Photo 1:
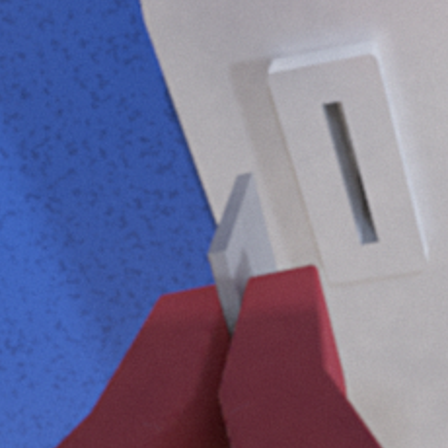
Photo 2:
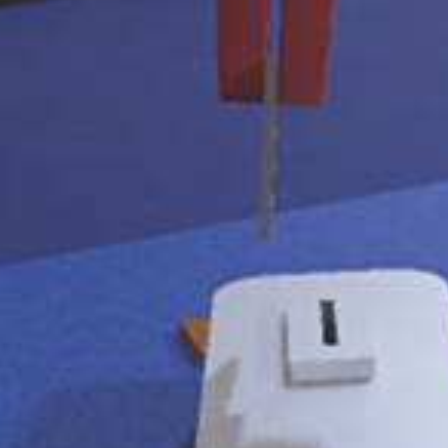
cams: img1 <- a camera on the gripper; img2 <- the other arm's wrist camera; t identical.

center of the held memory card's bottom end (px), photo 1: (266,257)
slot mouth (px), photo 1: (351,175)
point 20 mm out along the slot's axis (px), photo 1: (345,261)
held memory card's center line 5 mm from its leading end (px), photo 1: (263,270)
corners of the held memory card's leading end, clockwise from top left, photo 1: (237,174), (252,171), (294,337), (279,340)
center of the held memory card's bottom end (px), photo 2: (264,241)
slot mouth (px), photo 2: (328,322)
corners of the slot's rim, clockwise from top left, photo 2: (319,300), (334,299), (339,345), (323,346)
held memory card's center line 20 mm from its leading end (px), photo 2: (269,131)
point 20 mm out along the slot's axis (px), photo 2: (324,218)
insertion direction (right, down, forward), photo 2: [0.01, 0.95, 0.32]
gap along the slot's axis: 16.3 mm
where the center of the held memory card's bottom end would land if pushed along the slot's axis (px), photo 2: (269,325)
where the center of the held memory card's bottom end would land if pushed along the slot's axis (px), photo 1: (277,189)
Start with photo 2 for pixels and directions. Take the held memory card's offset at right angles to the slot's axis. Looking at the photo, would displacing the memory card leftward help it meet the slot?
No
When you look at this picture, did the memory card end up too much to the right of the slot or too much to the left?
left
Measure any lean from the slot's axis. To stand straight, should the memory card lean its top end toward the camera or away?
toward
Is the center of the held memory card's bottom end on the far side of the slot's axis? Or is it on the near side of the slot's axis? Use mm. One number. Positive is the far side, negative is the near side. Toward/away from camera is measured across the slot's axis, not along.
0.0
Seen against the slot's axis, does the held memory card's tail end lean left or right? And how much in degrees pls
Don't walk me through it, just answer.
6° right
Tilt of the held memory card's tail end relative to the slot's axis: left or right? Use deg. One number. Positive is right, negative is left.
6
